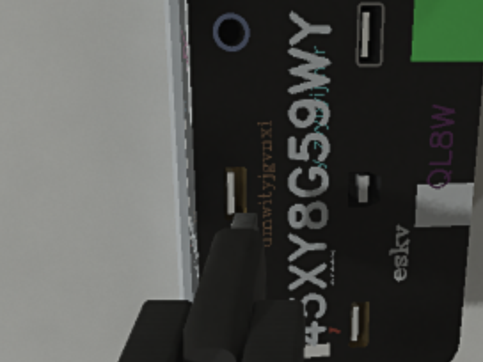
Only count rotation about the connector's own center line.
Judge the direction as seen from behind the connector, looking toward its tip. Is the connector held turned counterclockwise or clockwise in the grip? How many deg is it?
0°
